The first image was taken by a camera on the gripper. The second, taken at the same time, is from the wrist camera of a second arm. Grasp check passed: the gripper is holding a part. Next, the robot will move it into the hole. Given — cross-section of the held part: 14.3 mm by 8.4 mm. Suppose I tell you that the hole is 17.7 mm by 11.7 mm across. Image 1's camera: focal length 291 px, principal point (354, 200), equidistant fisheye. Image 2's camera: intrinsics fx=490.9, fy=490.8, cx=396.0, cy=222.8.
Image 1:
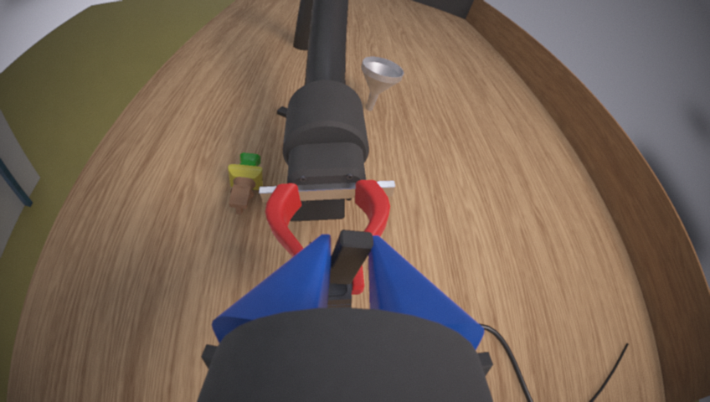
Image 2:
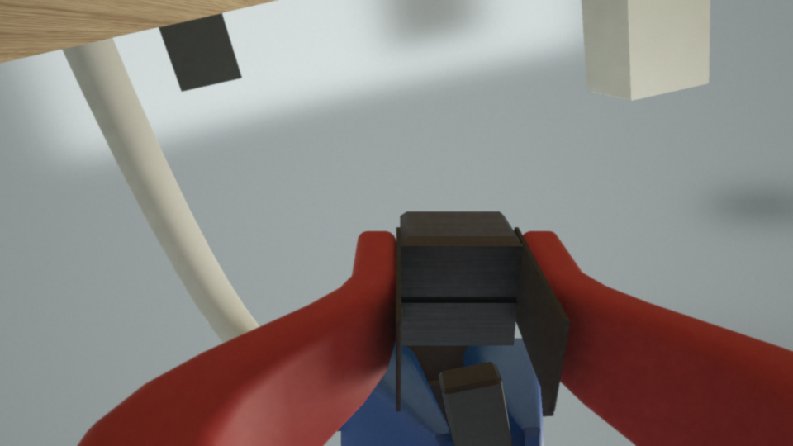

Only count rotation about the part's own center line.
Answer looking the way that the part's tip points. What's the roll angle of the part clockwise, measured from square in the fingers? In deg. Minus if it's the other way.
-3.6
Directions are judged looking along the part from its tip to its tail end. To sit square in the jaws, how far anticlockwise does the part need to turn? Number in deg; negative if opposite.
3.6
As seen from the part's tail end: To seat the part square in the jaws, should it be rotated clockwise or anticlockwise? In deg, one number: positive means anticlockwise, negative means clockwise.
-3.6
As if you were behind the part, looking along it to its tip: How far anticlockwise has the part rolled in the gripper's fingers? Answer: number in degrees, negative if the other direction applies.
3.6
